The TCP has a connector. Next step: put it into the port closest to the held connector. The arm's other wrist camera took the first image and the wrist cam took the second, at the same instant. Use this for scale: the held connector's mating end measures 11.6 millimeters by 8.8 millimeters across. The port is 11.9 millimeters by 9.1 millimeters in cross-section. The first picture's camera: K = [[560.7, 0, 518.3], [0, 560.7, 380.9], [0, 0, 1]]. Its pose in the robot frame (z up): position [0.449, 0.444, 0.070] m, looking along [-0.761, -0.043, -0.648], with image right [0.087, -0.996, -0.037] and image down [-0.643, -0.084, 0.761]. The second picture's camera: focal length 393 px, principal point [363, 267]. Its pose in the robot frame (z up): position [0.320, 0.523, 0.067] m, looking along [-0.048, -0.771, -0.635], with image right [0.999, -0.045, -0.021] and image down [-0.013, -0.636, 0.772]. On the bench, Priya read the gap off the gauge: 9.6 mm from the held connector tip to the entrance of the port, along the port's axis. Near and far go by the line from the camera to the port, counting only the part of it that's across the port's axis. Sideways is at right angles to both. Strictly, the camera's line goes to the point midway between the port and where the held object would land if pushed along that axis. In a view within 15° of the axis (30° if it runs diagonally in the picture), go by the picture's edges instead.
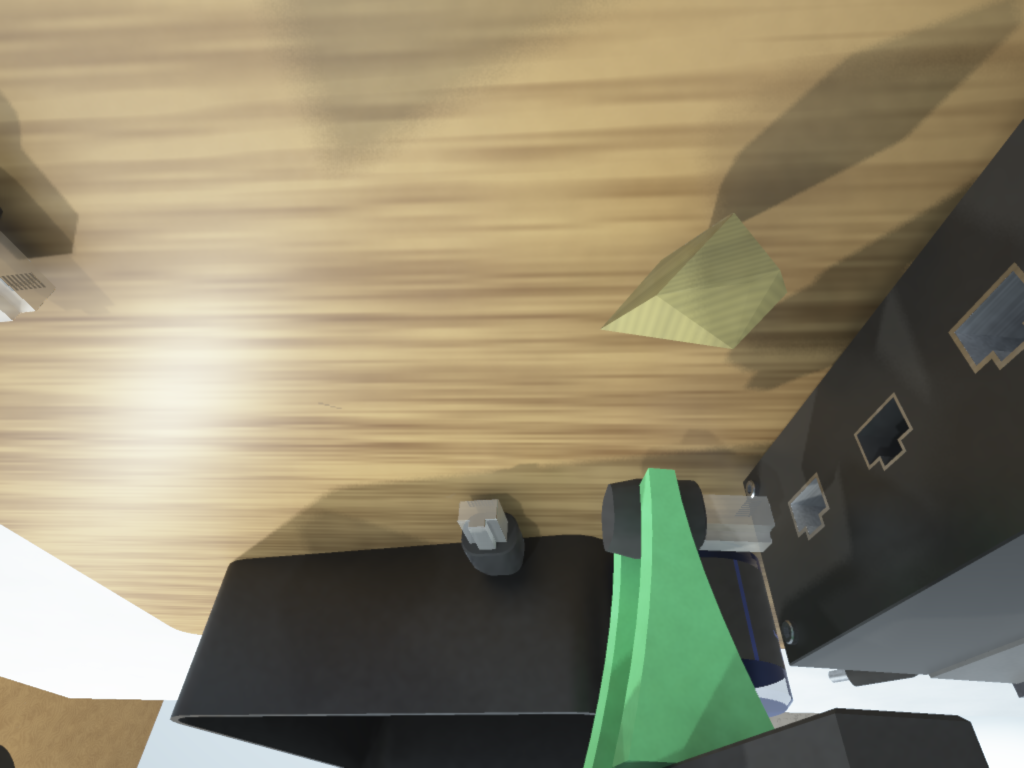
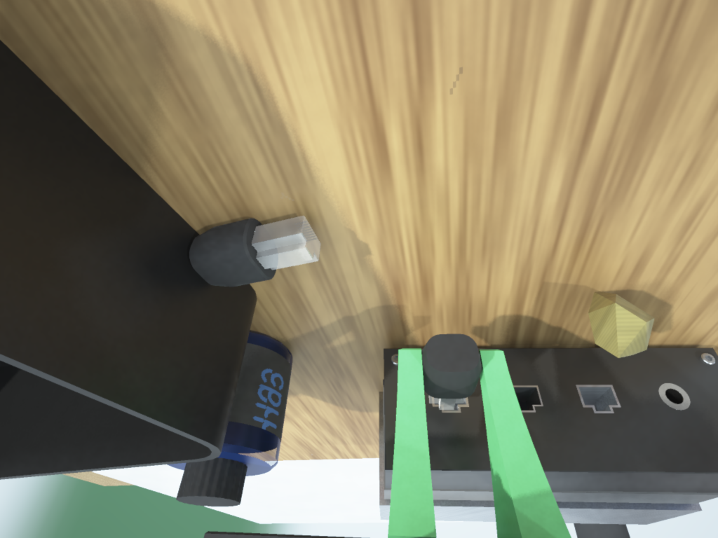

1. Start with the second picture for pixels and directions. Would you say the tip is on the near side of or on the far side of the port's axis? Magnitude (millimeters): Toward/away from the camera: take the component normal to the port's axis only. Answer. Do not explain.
Near side, 4 mm
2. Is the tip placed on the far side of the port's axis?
No
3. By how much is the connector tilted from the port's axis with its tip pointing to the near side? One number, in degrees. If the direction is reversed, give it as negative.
-2
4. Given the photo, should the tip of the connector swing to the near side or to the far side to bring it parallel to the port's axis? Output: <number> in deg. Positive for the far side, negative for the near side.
-2
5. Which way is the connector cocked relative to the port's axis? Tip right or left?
Right
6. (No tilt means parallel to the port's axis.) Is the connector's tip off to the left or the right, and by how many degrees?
The right, 2°
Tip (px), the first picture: [761, 523]
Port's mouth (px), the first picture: [807, 505]
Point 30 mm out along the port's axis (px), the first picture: [671, 494]
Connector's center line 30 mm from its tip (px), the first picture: [623, 518]
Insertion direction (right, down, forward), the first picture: [1.00, 0.08, 0.04]
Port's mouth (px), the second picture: [449, 395]
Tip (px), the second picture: [444, 394]
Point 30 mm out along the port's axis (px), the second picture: [460, 360]
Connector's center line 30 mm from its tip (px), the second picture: [451, 357]
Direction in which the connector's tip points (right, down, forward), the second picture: [0.10, 0.62, 0.78]
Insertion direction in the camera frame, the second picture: [0.05, 0.64, 0.77]
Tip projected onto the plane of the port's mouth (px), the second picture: [442, 404]
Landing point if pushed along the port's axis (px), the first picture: [805, 526]
